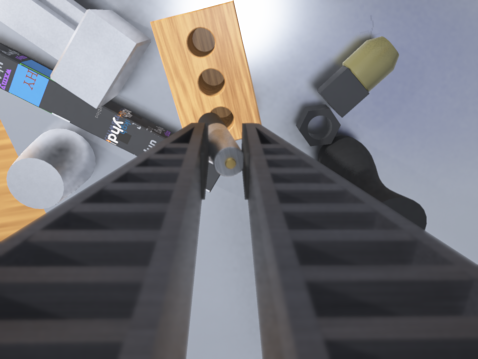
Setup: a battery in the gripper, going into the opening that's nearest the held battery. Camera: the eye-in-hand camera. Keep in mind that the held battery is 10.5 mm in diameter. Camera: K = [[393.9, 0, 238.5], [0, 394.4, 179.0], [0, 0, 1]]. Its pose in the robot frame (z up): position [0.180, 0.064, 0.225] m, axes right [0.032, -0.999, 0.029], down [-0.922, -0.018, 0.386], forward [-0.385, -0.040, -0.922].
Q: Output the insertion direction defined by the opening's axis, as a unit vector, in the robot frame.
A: [0.00, 0.00, -1.00]
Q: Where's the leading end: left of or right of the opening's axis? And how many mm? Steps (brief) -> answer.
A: Leading end at (209, 124), opening at (221, 119)
Gap along the axis ≈ 13.8 mm
Pushed straight in, it lands at (211, 116)
Its miss has a component of 10.2 px left
Scale that way ≈ 2.19 px/mm
Offset = 10.2 / 2.19 = 4.7 mm
Final answer: Left, 4.7 mm
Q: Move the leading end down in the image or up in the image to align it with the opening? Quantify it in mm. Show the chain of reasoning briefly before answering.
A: Leading end at (209, 124), opening at (221, 119)
Gap along the axis ≈ 13.8 mm
Pushed straight in, it lands at (211, 116)
Its miss has a component of 3.5 px up in the image
Scale that way ≈ 2.15 px/mm
Offset = 3.5 / 2.15 = 1.6 mm
Final answer: Down, 1.6 mm
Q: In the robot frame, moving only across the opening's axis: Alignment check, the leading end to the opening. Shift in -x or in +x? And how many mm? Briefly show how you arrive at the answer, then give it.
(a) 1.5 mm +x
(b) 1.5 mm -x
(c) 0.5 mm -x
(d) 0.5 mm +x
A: Move right ≈ 4.6 mm, along [0.03, -1.00, 0.00]
Move down in the image ≈ 1.6 mm, along [-1.00, -0.03, 0.00]
x: 4.6 × 0.03 + 1.6 × -1.0 = -1.5 mm
Final answer: b
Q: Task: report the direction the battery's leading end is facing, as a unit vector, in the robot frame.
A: [0.03, 0.19, -0.98]
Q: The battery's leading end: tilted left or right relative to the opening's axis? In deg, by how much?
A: Left, 11°
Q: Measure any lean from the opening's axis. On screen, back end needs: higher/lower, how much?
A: Higher, 2°
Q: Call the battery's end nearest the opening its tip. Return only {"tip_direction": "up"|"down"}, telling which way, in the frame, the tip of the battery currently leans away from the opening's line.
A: {"tip_direction": "up"}
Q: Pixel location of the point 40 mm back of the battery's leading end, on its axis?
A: (227, 158)
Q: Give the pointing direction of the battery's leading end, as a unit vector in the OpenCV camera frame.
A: [-0.21, -0.41, 0.89]
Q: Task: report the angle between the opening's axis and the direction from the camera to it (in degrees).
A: 14°
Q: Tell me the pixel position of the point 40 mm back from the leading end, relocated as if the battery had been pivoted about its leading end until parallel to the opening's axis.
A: (205, 155)
